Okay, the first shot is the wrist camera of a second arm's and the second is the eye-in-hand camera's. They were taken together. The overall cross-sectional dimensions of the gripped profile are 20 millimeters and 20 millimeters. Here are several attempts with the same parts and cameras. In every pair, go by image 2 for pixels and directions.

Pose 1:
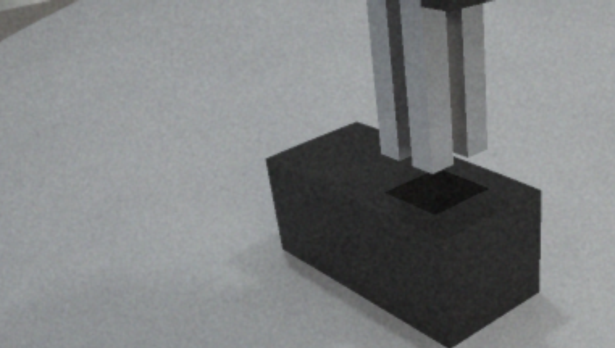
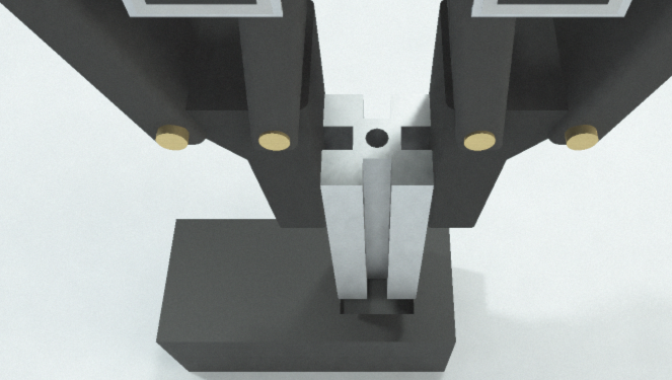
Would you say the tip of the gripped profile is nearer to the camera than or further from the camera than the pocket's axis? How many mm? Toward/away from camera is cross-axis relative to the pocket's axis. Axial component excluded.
0.0 mm
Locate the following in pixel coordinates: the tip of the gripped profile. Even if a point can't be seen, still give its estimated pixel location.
(377, 263)
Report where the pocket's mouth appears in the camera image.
(377, 279)
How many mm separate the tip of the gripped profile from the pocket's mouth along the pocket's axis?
11.8 mm

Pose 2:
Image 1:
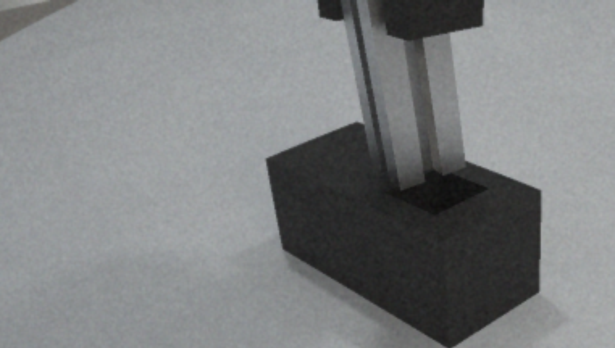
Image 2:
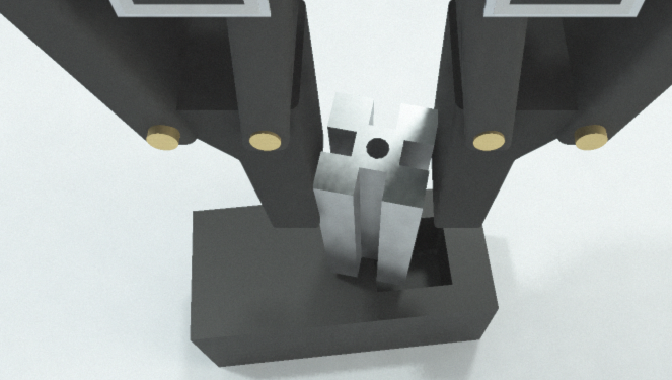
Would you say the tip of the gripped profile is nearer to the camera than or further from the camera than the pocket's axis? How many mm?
Further, 0.5 mm
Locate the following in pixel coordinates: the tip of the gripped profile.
(374, 243)
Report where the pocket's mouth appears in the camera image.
(410, 253)
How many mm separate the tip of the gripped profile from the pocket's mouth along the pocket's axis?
4.0 mm

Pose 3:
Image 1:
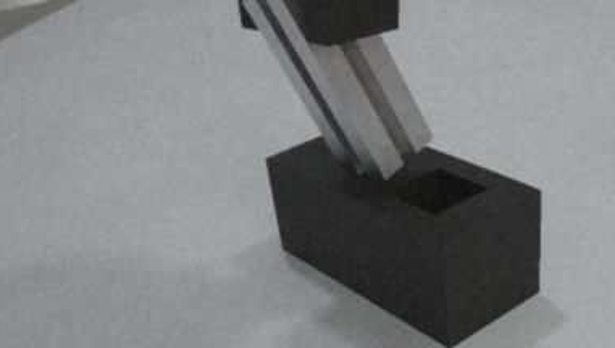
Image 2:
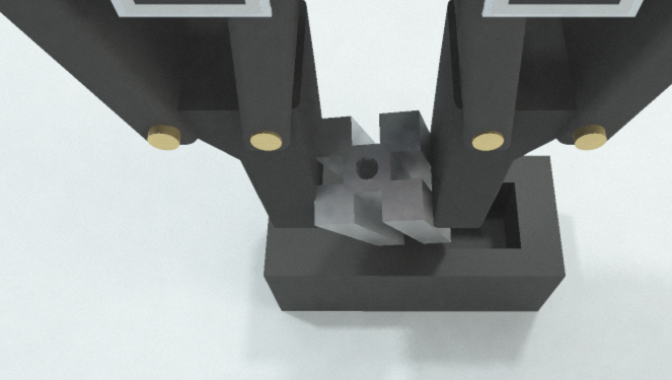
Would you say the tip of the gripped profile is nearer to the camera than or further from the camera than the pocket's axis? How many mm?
Nearer, 4.7 mm
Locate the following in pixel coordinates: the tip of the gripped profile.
(412, 207)
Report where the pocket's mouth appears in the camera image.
(481, 214)
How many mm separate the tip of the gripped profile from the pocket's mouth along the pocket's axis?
5.1 mm
